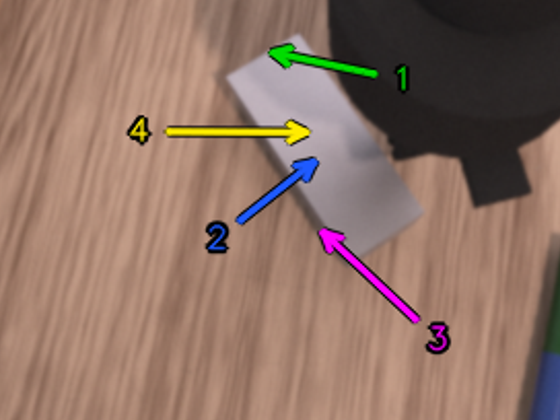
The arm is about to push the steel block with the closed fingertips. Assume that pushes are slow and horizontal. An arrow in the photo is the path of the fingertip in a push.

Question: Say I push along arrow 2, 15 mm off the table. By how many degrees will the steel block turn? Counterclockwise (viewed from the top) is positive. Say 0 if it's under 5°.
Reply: 0
